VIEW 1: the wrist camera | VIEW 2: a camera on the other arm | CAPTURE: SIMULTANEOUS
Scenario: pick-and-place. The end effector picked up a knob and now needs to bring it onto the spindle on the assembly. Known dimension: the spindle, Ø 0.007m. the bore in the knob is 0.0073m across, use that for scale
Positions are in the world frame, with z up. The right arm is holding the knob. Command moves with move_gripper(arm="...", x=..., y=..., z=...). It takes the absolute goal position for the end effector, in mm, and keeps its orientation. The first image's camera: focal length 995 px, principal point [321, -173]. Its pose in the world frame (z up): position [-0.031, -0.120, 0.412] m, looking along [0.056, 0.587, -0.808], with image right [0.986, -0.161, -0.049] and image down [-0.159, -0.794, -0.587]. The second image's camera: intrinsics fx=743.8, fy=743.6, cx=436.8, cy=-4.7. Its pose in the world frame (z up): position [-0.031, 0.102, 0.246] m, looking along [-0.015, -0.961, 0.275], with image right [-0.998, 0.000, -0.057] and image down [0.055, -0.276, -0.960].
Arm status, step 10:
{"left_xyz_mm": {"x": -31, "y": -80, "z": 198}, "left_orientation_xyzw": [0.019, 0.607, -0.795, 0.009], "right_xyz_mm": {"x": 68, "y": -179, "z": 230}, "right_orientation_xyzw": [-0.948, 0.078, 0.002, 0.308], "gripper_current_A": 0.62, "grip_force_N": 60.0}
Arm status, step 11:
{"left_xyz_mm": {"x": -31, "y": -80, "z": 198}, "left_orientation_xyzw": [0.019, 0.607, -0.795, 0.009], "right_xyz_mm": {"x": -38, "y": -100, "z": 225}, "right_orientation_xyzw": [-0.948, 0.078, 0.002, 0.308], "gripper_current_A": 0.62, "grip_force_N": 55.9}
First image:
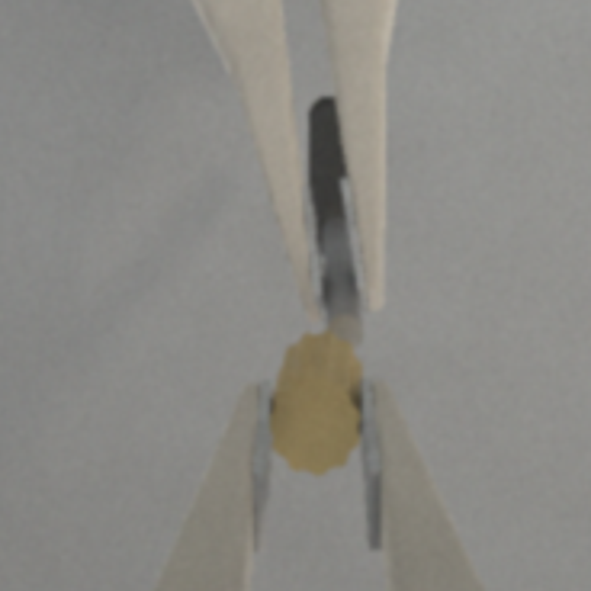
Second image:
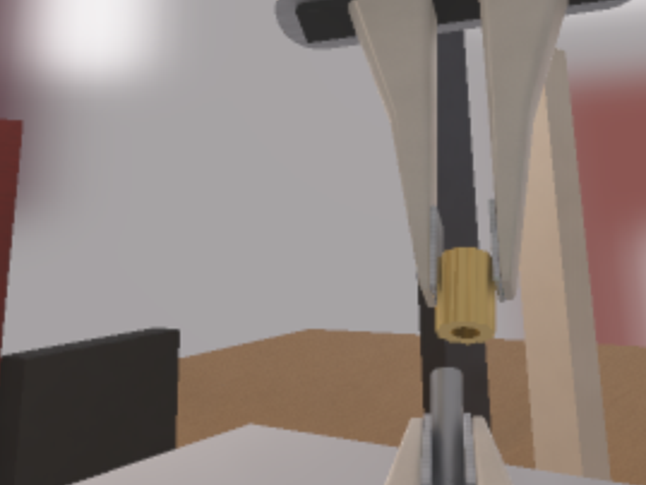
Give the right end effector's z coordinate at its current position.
225 mm
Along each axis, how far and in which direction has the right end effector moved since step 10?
{"x": -106, "y": 79, "z": -5}
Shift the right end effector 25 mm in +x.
move_gripper(arm="right", x=-13, y=-100, z=225)
